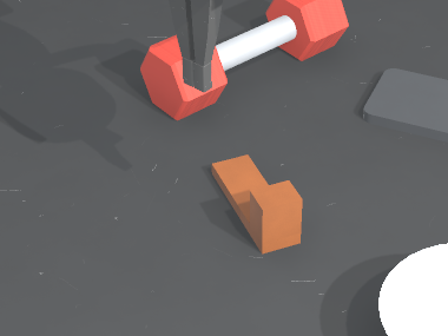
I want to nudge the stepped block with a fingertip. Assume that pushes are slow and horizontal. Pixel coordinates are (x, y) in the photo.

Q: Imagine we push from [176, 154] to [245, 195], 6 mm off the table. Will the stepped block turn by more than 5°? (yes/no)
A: yes
